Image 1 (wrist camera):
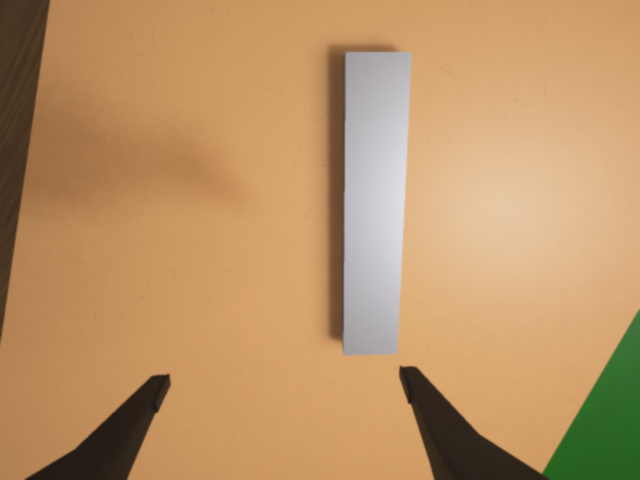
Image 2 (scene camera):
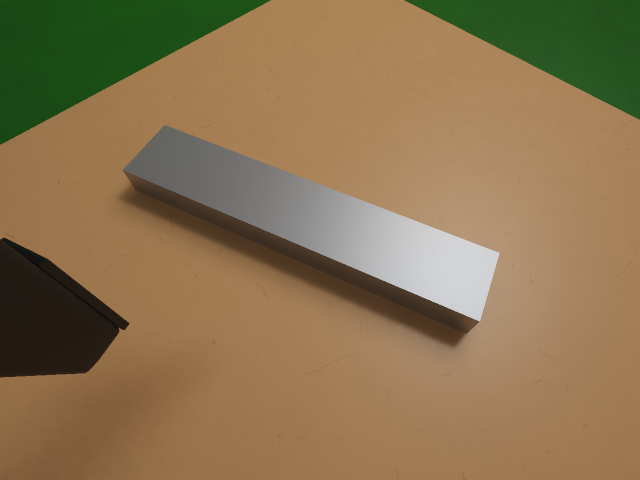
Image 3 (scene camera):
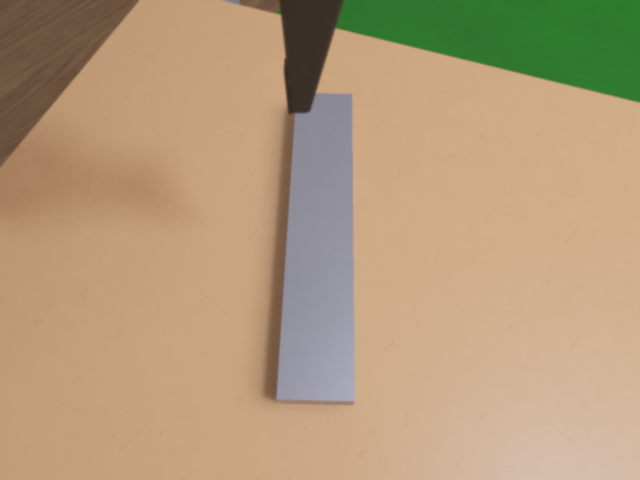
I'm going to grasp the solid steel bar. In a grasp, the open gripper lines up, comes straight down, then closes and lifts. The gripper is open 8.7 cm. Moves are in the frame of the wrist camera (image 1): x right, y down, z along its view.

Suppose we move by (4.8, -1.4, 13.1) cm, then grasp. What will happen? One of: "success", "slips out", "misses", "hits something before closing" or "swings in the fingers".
swings in the fingers
